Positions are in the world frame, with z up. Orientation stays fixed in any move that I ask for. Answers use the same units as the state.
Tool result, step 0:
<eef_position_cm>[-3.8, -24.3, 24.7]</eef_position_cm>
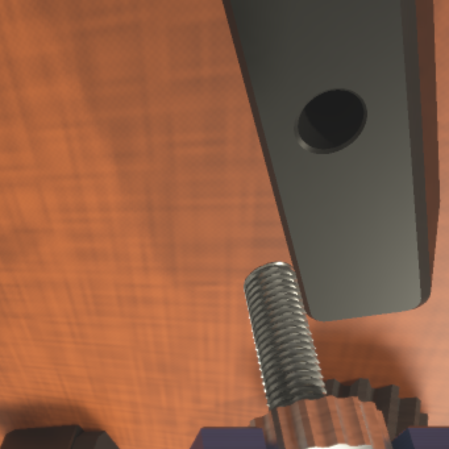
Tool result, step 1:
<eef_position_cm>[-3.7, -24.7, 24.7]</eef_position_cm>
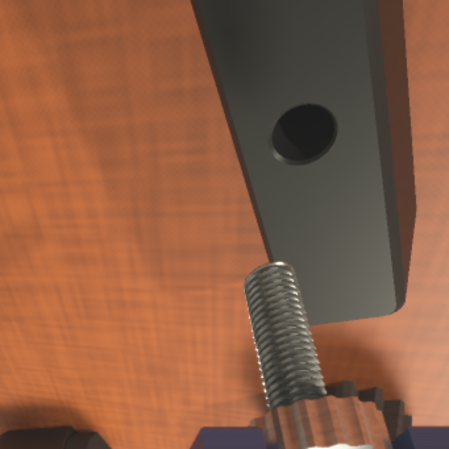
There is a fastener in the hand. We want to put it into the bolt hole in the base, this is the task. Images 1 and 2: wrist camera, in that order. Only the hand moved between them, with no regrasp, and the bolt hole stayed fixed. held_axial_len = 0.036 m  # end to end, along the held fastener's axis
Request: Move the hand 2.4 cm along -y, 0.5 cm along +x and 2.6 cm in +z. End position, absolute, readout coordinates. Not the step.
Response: [-3.2, -27.1, 27.3]
